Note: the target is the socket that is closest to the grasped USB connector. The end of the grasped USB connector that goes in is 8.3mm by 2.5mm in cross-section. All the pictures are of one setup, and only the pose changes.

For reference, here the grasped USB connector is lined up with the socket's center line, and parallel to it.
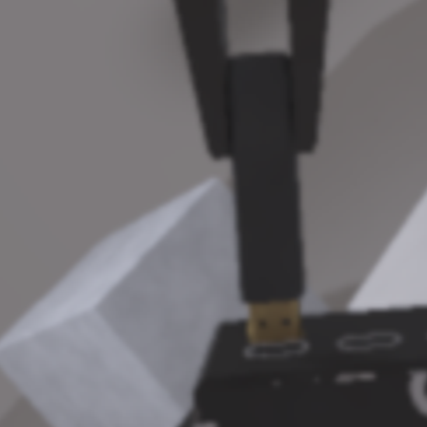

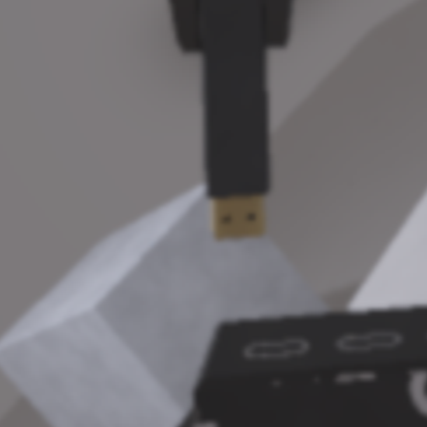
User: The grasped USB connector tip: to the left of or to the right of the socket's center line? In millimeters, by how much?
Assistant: 4.8 mm left
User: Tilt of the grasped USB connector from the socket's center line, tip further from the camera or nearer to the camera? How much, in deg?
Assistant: 1° nearer

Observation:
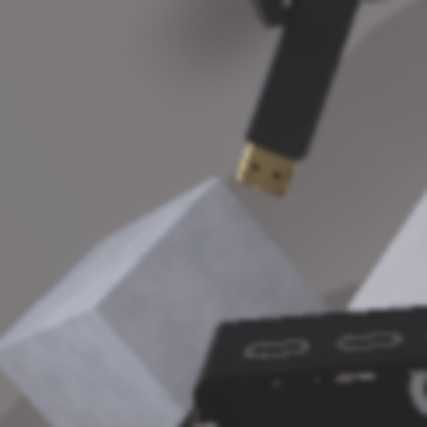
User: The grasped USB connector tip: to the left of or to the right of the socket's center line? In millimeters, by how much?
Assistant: 0.8 mm left
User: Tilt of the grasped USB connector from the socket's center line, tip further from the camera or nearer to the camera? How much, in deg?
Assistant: 9° further
